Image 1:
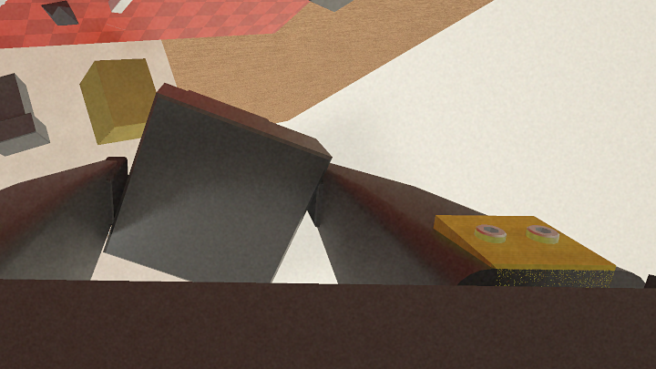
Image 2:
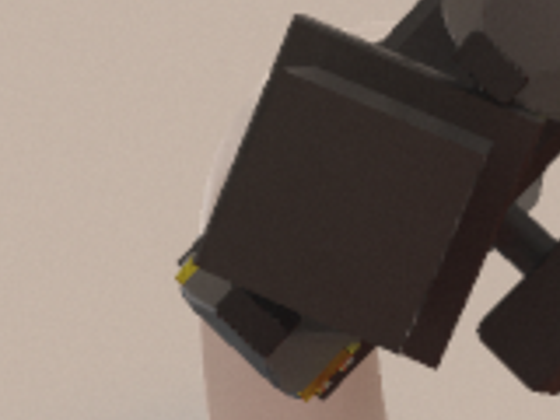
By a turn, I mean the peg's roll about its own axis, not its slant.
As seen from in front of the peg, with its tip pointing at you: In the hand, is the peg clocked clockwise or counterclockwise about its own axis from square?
Counterclockwise
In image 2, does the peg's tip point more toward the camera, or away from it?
Toward
